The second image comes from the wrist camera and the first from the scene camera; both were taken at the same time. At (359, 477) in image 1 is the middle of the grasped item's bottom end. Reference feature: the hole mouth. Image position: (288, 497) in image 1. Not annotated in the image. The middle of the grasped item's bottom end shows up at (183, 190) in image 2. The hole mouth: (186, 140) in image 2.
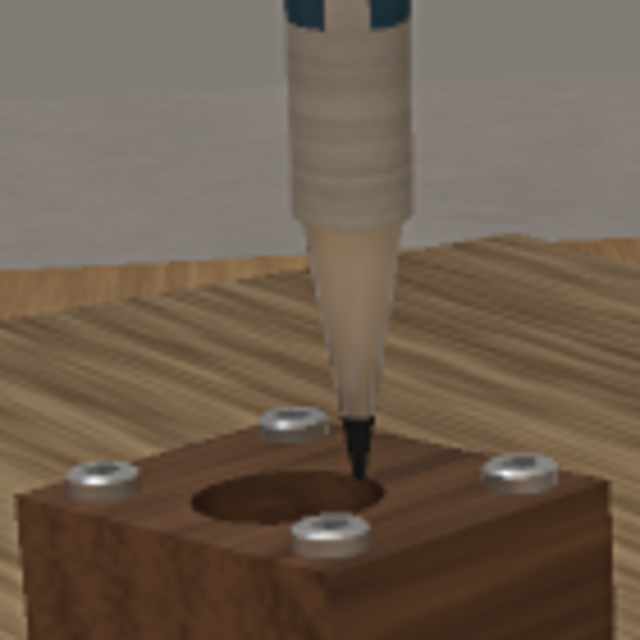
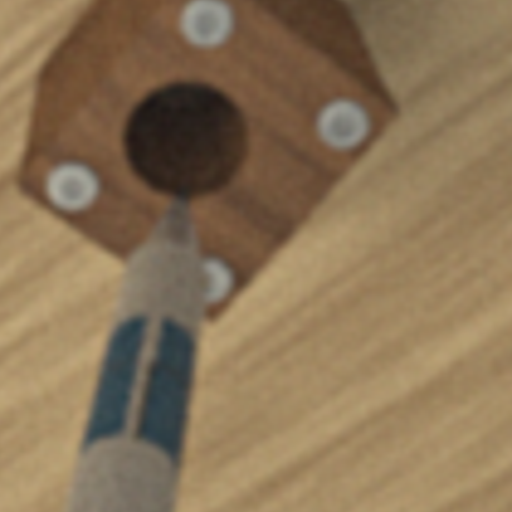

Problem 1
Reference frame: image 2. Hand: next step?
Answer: Tilt the grasped item's back end 7 deg to the right and 2 deg toward the viewer, pivoting on its leading end. Shift the grasped item 6 mm toward the viewer. Then slide it straight in.
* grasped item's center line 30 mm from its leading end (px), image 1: (350, 137)
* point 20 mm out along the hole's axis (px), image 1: (272, 268)
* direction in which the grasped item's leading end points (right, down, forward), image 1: [-0.01, 0.89, 0.46]
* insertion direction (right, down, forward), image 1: [0.03, 0.94, 0.35]
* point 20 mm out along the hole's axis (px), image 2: (191, 202)
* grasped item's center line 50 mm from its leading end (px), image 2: (141, 405)
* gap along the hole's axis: 2 mm
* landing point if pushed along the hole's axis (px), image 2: (183, 185)
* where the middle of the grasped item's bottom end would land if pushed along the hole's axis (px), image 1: (360, 497)

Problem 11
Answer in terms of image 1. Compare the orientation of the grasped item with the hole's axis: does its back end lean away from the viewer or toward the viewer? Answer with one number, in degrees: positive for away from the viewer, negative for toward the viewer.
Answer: -7

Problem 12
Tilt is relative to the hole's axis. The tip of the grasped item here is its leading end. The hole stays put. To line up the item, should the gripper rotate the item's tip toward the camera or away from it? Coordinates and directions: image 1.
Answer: Rotate the tip 7° toward the camera.
